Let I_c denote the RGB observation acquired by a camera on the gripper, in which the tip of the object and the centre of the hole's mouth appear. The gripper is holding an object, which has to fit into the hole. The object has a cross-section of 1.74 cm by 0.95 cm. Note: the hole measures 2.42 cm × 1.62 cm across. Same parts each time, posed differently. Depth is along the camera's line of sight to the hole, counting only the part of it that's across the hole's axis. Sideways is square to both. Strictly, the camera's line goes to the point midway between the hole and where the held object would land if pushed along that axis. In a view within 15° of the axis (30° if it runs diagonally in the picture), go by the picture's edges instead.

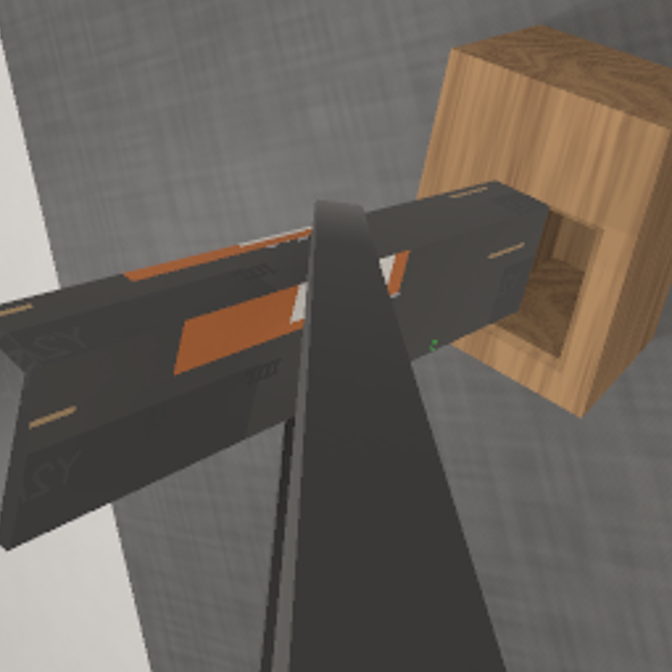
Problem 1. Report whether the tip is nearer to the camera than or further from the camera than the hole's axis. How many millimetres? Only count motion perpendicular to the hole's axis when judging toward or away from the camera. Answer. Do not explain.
Nearer, 9 mm
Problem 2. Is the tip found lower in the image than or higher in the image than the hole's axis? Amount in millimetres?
Higher, 6 mm
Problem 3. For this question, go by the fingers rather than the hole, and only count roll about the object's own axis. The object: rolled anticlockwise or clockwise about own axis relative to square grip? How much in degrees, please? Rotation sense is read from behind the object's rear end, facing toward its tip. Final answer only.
Clockwise, 2 deg
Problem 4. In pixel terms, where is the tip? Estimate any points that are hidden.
(509, 244)

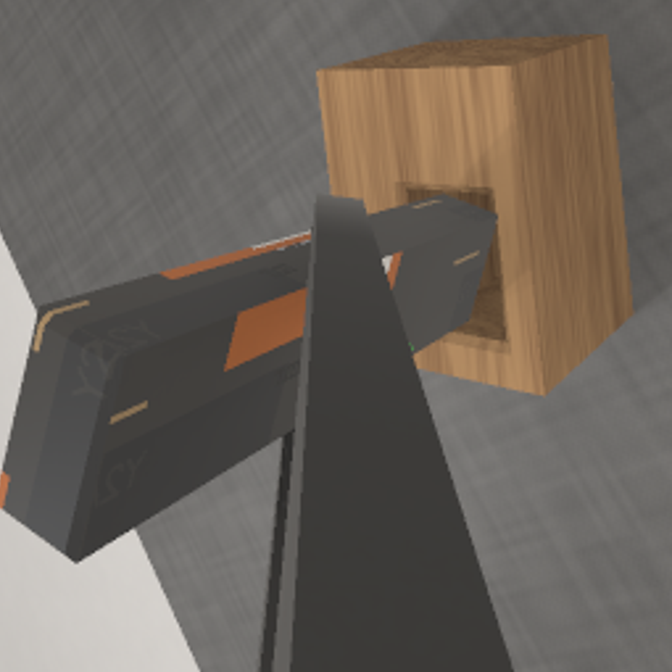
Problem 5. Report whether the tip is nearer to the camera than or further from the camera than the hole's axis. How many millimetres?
Nearer, 4 mm
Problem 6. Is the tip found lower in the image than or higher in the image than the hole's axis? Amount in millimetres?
Higher, 1 mm
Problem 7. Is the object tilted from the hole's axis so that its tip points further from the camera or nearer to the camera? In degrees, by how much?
Further, 14 deg
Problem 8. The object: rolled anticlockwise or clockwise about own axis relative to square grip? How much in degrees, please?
Clockwise, 1 deg
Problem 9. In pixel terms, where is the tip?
(458, 255)

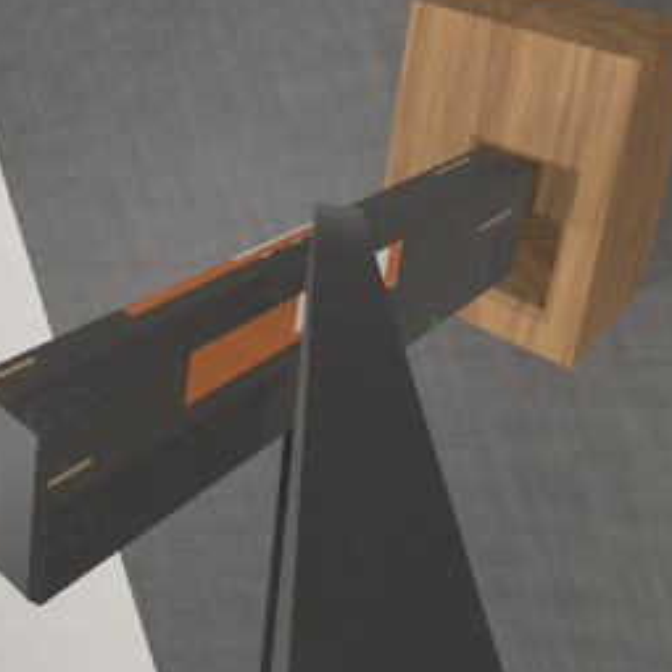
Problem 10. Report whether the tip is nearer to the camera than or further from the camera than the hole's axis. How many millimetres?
Nearer, 5 mm
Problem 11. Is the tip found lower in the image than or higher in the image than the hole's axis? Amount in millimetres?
Higher, 3 mm
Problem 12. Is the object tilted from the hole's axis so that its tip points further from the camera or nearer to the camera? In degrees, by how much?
0 deg
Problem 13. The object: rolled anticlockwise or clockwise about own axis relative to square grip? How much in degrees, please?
0 deg
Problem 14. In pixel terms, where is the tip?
(496, 209)

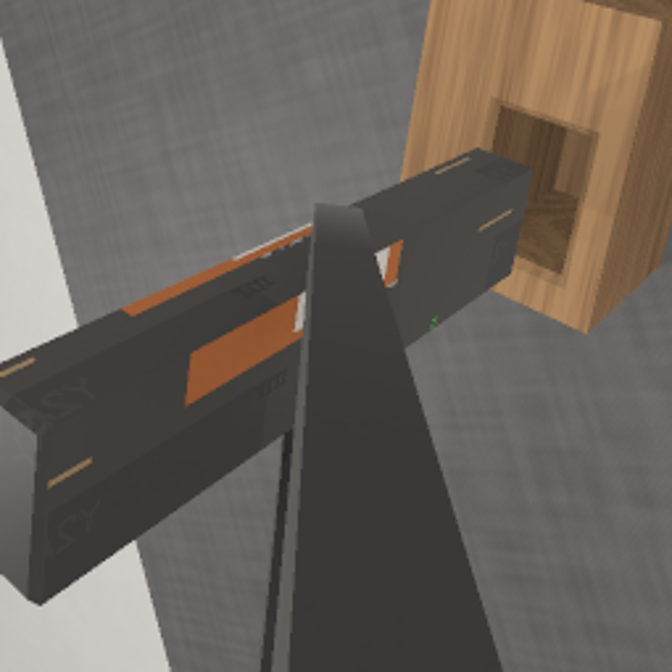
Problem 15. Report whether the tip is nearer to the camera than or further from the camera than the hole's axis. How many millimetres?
0 mm
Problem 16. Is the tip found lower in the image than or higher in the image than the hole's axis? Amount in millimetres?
0 mm
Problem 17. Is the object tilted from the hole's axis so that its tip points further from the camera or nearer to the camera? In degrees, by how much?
0 deg
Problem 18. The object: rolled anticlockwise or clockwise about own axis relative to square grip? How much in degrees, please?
0 deg
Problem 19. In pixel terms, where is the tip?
(496, 209)

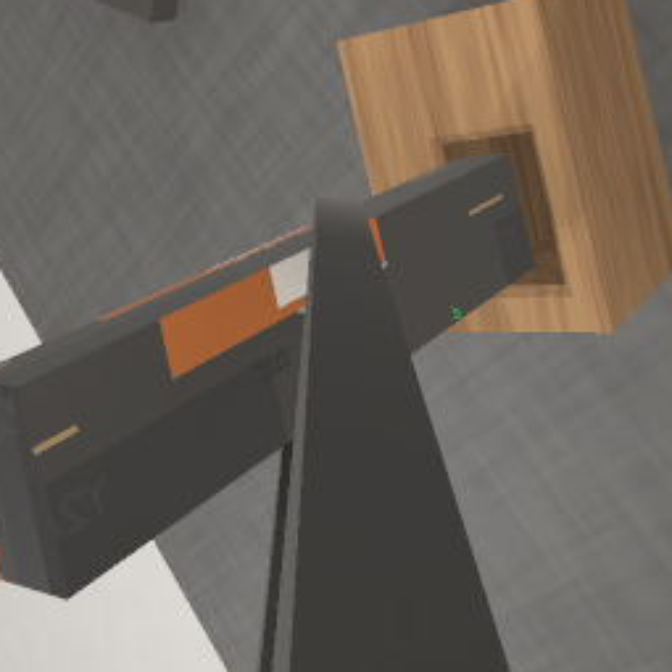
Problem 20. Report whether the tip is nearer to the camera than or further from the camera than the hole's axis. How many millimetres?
Nearer, 3 mm
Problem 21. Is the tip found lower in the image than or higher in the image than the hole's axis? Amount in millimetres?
Higher, 1 mm
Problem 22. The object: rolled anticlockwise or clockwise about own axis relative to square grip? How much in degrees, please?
Anticlockwise, 26 deg
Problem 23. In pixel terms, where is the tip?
(496, 210)

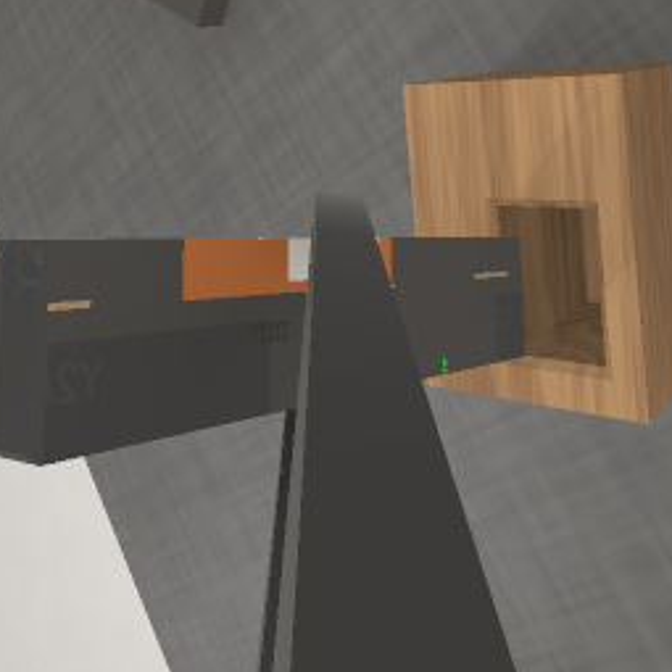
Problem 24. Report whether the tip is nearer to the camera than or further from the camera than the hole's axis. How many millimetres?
Further, 4 mm
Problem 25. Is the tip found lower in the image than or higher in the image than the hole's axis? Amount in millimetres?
Higher, 2 mm
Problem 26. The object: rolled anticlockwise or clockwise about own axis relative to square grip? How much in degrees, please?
Anticlockwise, 23 deg
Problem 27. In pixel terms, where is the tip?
(496, 294)
